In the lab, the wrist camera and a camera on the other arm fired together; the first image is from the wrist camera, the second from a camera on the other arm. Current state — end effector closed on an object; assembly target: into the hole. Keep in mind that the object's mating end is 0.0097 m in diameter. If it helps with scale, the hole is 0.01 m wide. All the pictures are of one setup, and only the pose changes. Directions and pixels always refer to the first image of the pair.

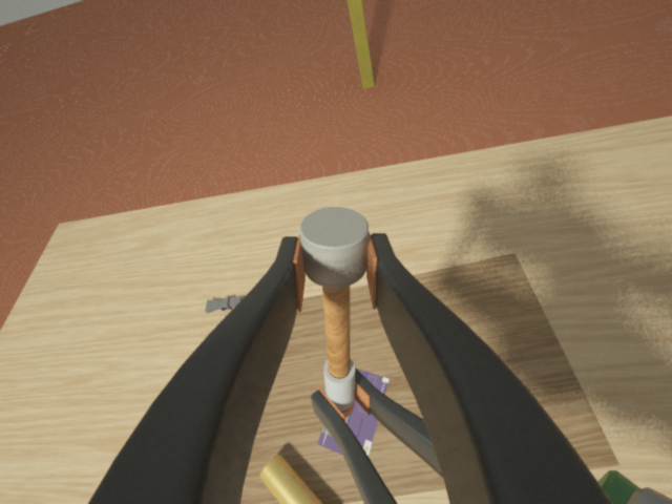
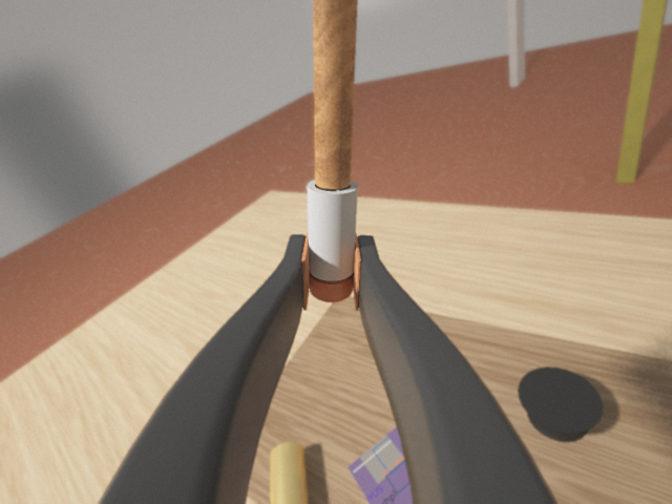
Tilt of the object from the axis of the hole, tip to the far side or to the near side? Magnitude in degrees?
0.0°
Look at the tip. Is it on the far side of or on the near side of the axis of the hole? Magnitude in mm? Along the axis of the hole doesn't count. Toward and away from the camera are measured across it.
0.0 mm
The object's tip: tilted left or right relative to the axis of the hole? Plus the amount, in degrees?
0.0°
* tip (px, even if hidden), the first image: (339, 368)
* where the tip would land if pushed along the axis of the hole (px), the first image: (339, 368)
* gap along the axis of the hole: 0.2 mm

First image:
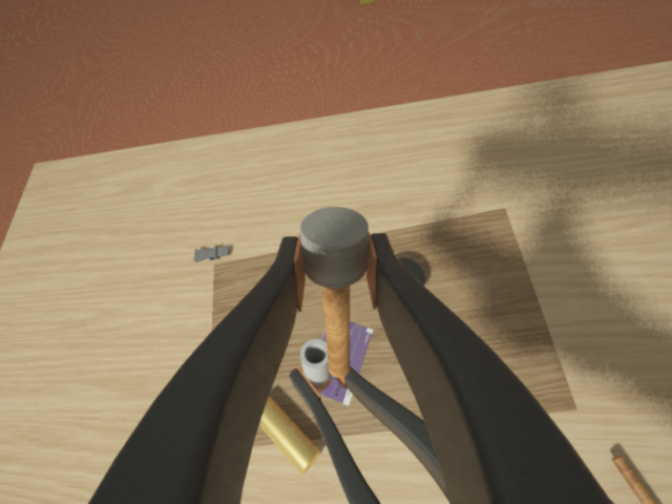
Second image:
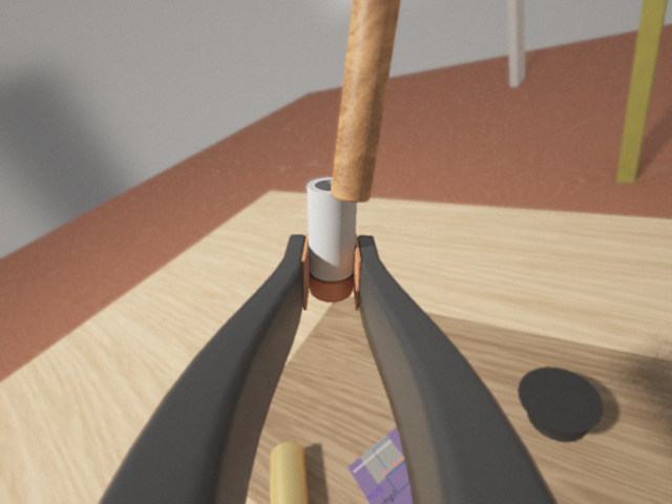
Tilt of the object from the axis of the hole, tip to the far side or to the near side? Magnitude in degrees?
near side, 11.0°
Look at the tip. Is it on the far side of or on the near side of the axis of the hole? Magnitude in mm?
near side, 8.1 mm
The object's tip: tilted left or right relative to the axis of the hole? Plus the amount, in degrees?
right, 0.2°
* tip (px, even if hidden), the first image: (339, 368)
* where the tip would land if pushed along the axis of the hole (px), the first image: (339, 368)
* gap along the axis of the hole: 1.0 mm
